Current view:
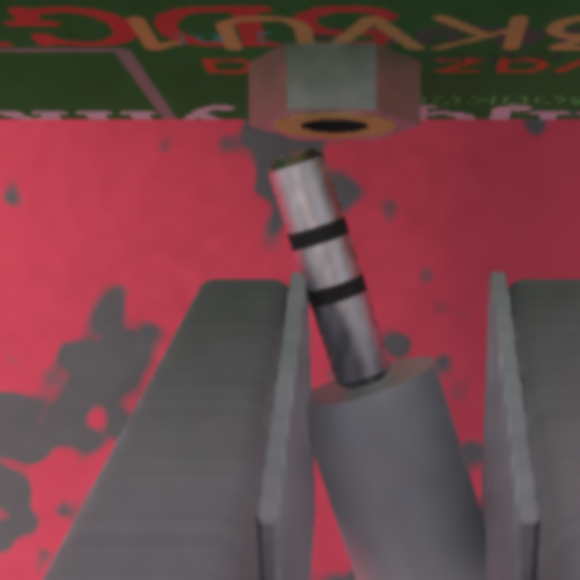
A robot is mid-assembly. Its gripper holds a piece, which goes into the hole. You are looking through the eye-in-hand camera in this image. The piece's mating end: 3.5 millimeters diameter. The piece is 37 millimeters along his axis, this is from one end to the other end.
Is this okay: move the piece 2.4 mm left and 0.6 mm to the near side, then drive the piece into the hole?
No. That move goes the wrong way. Swing the piece's rear end 18° left and 13° to the near side, pivoting on its tip. Shift the piece 2.4 mm right and 0.6 mm to the near side. Then push it straight in.
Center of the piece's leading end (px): (293, 154)
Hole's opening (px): (334, 125)
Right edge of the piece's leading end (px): (313, 147)
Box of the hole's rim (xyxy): [300, 118, 368, 132]
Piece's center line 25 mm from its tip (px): (418, 547)
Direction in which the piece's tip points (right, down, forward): [-0.30, -0.91, -0.27]
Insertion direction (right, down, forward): [0.00, -1.00, -0.05]
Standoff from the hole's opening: 1.6 mm
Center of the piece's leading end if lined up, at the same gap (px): (334, 153)
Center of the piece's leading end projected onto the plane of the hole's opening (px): (293, 127)
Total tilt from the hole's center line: 22°
